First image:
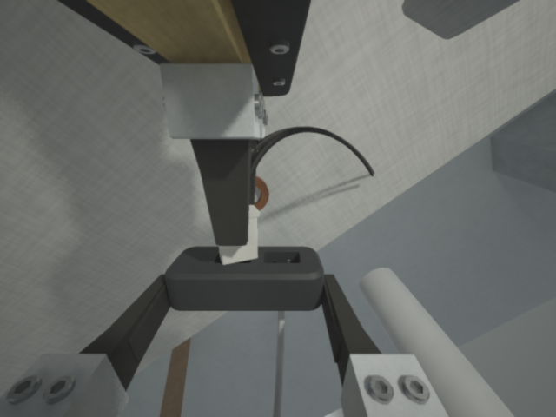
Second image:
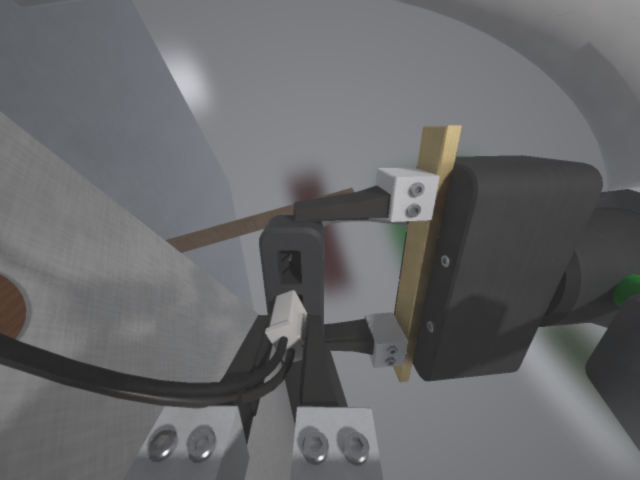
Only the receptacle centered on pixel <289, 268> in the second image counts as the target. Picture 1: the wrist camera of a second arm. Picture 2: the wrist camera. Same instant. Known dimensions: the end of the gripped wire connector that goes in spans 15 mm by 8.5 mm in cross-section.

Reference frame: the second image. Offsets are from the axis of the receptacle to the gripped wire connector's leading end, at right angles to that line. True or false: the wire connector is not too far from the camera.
False

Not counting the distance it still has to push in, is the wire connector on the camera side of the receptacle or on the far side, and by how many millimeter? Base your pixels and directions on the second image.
On the far side, 18 mm.

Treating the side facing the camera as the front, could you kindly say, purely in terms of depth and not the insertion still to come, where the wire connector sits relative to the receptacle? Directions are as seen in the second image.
Behind it

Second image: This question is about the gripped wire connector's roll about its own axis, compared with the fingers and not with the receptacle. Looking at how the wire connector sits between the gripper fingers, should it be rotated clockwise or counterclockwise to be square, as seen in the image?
Clockwise

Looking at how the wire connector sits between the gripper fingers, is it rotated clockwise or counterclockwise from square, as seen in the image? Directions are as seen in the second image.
Counterclockwise

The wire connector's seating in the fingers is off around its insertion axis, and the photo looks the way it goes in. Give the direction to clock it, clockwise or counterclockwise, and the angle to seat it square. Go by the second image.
clockwise, 22°

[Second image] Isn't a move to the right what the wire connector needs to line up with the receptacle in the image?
No

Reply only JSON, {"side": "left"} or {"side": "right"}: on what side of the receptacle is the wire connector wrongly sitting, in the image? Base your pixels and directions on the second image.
{"side": "right"}

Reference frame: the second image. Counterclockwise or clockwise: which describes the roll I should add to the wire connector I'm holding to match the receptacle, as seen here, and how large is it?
Clockwise, 22°.

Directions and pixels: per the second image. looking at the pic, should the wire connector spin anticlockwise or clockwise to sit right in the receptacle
clockwise

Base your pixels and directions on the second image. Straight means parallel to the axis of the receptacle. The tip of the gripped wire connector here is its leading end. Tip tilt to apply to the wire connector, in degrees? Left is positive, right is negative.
-2°

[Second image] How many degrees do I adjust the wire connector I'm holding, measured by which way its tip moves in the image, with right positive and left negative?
2°
